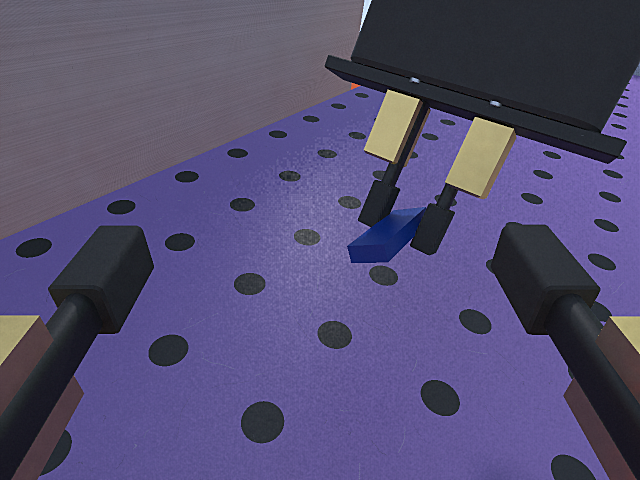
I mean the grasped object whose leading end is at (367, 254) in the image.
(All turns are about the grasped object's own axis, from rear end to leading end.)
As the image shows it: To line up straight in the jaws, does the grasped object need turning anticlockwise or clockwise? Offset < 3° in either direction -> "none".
Clockwise
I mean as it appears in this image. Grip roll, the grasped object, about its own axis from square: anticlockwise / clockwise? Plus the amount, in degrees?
30° anticlockwise
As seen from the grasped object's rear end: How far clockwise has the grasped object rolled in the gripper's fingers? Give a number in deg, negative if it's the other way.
+30
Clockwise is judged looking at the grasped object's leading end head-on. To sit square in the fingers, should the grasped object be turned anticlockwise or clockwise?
Clockwise
